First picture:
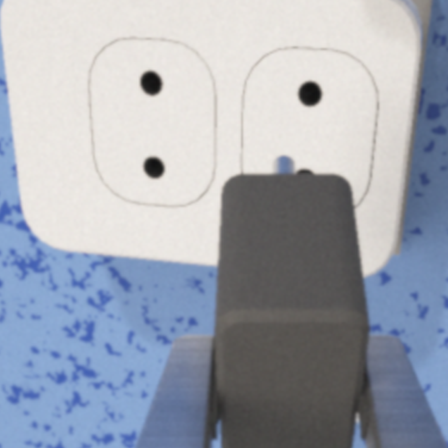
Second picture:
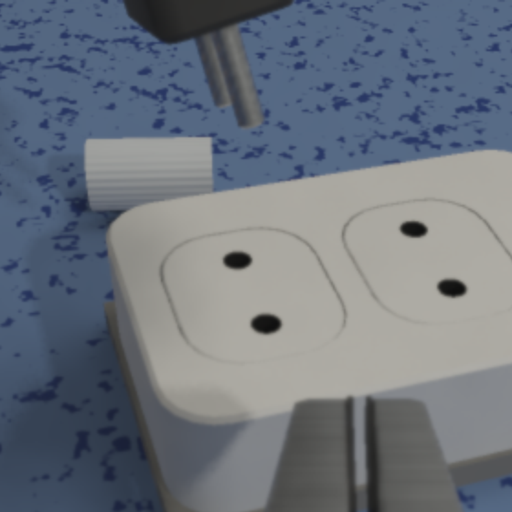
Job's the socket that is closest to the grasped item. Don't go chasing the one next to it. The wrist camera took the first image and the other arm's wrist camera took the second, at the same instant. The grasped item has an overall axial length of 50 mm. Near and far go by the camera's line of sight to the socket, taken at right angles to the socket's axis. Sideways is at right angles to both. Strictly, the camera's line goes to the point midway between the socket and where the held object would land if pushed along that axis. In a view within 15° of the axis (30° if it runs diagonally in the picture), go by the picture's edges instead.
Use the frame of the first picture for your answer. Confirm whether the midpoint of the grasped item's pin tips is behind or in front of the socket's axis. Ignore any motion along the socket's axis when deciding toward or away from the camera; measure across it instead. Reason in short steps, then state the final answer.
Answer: The first picture: tip at (282, 206), socket at (307, 138)
The second picture: tip at (239, 114), socket at (251, 291)
Let g be the gap along the axis, d the offset away from the first picture's camera, and s the offset to the right in the first picture
s ≈ 2.6 mm
In the first picture it looks 13.1 mm out along the axis: 0.25 g + 0.97 d - 0.03 s = 13.1
In the second picture it looks 28.7 mm out along the axis: 0.78 g + 0.62 d + 0.12 s = 28.7
Solving: g = 32.2 mm, d = 5.3 mm
Answer: behind
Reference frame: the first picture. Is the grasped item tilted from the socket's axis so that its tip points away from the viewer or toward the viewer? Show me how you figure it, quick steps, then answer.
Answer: Tip at (282, 206)
50 mm back along its center line: (289, 406)
If it were straight, that would be at (225, 310)
The difference has a component of 63.4 px away from the viewer
At about 5.97 px/mm, that's 63.4 / 5.97 = 10.6 mm
Its rear end leans asin(10.6 / 50) = 12° that way, so its tip points toward the viewer
Answer: toward
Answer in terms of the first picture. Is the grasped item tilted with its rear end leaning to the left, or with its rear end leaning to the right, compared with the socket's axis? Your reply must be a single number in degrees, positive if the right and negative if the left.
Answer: 18
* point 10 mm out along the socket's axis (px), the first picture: (301, 148)
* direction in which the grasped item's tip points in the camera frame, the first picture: [0.00, -0.75, 0.66]
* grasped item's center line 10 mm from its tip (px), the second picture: (220, 52)
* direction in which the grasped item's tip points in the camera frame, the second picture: [0.25, 0.81, 0.53]
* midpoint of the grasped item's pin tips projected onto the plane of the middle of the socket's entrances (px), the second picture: (243, 271)
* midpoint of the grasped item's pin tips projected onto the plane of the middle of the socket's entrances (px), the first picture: (305, 164)
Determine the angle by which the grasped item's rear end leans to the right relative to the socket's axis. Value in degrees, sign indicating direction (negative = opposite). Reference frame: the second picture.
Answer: -15
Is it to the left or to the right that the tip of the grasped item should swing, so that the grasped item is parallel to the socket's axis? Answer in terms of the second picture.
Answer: left
